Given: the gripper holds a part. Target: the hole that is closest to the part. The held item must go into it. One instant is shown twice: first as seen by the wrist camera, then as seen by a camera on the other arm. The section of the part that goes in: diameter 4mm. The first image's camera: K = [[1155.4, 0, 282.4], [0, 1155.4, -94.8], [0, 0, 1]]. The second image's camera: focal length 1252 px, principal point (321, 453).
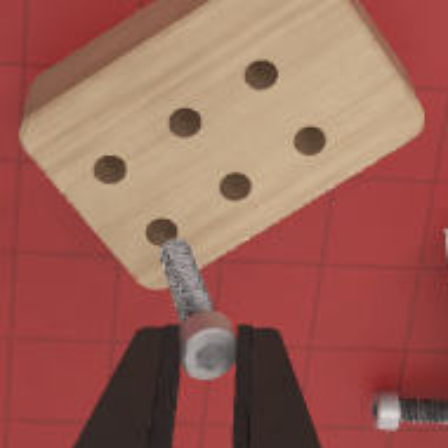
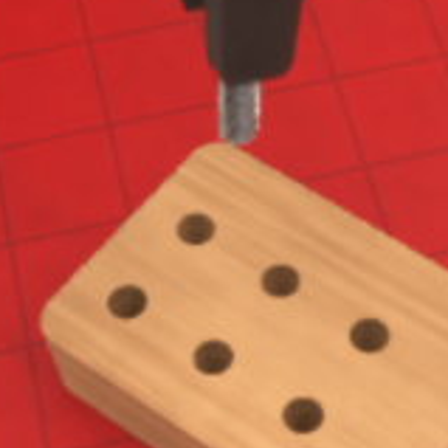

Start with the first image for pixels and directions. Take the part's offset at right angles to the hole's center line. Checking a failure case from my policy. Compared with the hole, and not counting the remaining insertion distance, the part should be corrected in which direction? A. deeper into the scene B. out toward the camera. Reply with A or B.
B
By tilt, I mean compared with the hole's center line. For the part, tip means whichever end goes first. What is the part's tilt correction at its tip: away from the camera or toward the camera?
The tip needs 3° toward the camera.
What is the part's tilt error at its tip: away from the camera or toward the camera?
The tip is off by 3° away from the camera.
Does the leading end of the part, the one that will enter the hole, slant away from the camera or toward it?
away
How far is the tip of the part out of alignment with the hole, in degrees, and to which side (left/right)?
10 degrees, left
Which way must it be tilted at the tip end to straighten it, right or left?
right
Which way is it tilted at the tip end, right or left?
left
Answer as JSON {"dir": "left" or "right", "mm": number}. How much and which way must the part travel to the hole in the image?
{"dir": "right", "mm": 1.5}
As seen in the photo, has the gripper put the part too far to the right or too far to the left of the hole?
It has put it too far to the left.
